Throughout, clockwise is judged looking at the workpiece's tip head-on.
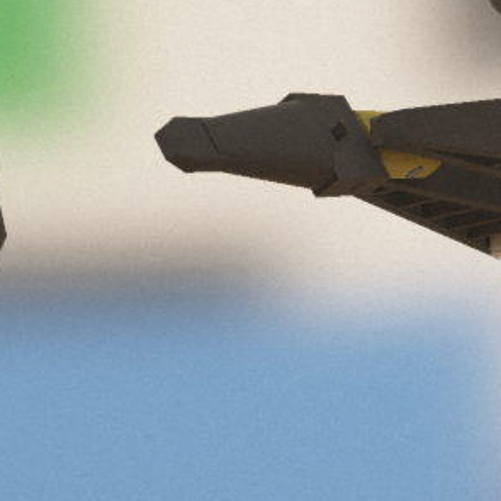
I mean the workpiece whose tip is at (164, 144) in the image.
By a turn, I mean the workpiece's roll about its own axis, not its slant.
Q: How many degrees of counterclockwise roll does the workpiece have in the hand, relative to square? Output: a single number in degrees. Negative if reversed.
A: 22
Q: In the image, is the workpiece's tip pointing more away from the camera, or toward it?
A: toward
